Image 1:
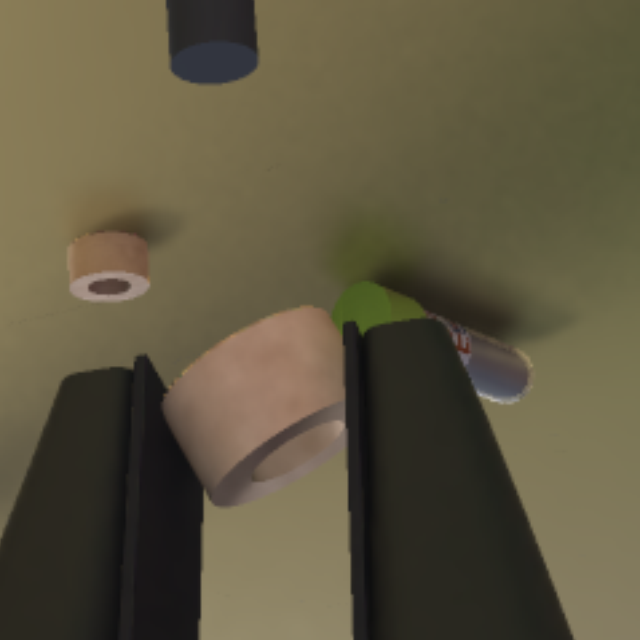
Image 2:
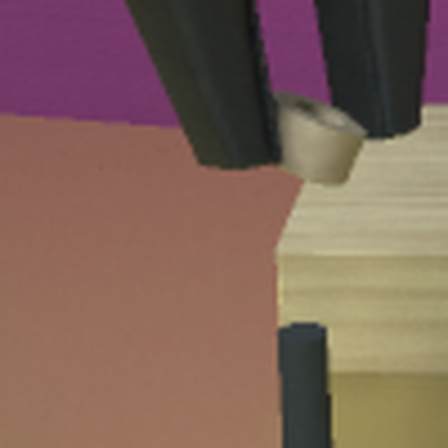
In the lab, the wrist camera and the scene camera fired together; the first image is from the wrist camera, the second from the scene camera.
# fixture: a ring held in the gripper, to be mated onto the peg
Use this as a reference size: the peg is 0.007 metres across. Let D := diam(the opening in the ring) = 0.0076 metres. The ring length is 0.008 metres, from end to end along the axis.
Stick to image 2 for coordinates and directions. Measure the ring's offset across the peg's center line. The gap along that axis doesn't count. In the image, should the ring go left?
Yes

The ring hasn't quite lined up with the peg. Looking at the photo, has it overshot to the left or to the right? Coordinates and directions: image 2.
It has overshot to the right.

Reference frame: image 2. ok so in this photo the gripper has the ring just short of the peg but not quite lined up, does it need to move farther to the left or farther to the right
farther to the left

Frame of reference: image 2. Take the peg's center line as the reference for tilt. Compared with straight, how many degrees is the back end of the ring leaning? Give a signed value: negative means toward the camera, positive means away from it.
+5.2°

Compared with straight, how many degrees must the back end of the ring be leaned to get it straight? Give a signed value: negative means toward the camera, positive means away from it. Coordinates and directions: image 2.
-5.2°

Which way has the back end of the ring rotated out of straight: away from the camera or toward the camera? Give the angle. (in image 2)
Away from the camera, 5.2°

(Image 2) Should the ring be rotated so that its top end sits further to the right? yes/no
no

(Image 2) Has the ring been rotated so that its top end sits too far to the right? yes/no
yes

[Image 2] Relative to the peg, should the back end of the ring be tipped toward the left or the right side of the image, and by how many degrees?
Toward the left side, 25.1 degrees
